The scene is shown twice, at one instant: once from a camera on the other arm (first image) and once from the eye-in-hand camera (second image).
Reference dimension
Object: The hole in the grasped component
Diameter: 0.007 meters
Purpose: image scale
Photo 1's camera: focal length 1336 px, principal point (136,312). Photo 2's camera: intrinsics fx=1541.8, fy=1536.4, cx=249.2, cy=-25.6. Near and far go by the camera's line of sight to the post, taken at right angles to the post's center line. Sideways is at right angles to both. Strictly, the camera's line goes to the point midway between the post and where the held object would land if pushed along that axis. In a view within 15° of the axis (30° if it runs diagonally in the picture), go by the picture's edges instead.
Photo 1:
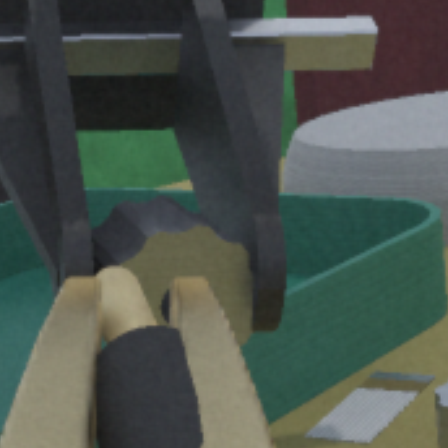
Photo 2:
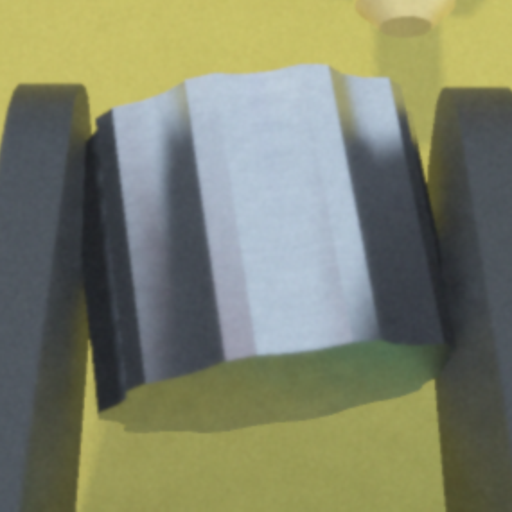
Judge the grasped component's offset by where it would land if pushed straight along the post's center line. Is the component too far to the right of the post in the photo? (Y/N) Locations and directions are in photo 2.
N

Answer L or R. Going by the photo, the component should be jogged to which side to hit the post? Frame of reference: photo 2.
R

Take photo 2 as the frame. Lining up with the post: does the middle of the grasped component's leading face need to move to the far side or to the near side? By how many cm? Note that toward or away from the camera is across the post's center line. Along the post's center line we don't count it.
near side, 0.45 cm

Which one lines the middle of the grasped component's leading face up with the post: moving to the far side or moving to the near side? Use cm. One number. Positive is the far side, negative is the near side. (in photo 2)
-0.45

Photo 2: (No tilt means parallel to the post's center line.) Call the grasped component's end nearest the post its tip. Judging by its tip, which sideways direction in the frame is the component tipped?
Left

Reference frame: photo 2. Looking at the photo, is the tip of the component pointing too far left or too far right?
It's pointing too far left.

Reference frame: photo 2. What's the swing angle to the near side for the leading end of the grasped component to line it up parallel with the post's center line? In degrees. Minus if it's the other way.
0

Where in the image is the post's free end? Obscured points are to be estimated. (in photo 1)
(113,286)

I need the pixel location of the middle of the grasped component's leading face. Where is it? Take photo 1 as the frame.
(184,304)

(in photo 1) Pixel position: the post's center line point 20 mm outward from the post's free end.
(96,244)

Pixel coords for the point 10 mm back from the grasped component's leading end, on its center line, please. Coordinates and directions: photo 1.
(162,283)

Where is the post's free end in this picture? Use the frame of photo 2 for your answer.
(406,27)

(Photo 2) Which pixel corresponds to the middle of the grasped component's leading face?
(242,135)

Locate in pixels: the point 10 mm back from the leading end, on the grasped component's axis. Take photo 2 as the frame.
(265,279)

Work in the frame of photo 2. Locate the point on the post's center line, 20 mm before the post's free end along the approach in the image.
(419,326)

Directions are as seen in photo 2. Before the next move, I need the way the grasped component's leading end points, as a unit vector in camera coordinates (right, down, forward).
[-0.15, -0.89, 0.44]

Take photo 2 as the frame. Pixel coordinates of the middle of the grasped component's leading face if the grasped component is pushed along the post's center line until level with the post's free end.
(242,56)

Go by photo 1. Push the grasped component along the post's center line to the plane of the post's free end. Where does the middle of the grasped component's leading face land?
(191,318)
